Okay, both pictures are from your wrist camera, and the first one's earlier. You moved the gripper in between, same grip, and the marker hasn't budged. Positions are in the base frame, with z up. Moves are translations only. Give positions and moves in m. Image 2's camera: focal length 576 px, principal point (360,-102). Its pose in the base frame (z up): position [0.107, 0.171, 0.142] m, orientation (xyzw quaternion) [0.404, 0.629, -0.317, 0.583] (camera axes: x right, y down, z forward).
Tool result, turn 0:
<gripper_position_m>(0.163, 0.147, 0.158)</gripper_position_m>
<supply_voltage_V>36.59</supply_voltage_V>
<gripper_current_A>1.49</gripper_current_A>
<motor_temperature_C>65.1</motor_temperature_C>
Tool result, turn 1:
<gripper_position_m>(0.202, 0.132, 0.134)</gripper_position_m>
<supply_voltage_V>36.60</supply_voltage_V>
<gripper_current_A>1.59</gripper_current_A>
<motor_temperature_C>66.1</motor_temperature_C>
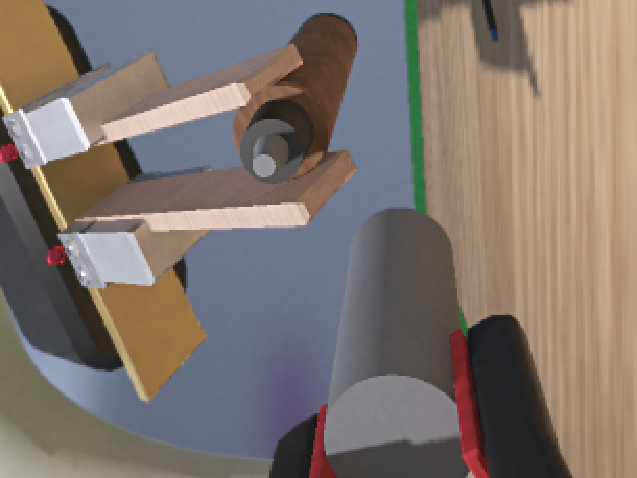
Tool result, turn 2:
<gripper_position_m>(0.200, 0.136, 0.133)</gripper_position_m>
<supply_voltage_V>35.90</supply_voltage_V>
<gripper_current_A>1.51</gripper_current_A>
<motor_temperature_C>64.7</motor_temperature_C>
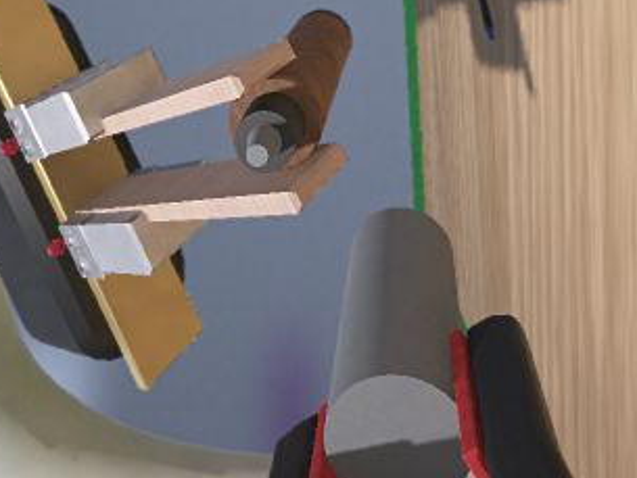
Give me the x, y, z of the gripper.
(0.200, 0.136, 0.133)
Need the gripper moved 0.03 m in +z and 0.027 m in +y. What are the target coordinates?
(0.200, 0.163, 0.163)
